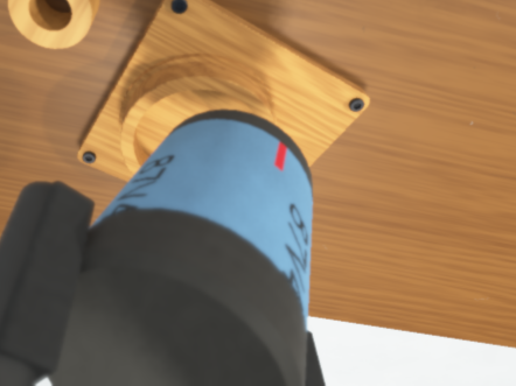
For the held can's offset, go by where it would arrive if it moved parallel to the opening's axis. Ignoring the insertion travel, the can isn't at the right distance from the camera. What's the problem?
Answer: It's too close to the camera.
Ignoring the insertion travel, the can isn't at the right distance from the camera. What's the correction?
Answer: Move it farther from the camera.
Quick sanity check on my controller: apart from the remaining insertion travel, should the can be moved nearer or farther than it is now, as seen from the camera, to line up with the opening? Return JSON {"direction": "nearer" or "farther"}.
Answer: {"direction": "farther"}
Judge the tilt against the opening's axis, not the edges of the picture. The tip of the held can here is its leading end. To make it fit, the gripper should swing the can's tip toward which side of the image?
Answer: Left
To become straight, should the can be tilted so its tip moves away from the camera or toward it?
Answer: It should be tilted so its tip moves toward the camera.
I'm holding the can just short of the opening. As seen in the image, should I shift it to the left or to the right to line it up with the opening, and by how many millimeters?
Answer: To the left, 10.8 mm
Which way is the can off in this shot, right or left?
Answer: It's off to the right.
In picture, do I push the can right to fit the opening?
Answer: No
